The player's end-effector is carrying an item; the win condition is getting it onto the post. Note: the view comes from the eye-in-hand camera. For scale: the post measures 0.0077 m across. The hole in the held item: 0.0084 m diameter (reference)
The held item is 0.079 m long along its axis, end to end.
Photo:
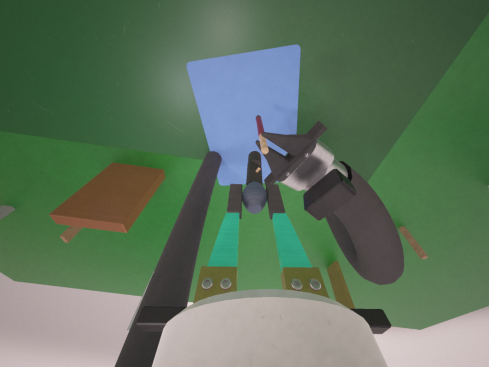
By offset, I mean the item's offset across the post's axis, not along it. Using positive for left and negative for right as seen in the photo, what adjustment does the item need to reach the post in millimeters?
-11.7 mm
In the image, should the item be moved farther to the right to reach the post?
Yes
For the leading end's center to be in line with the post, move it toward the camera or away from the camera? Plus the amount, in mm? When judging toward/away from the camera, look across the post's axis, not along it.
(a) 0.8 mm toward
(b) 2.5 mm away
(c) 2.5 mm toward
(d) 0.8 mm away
c
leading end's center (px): (254, 156)
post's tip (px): (264, 150)
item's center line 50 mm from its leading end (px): (254, 184)
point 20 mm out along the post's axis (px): (266, 159)
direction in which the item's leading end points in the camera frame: [0.05, -0.58, 0.81]
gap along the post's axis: 4.5 mm
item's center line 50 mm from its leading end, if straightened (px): (257, 184)
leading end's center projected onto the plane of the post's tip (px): (254, 154)
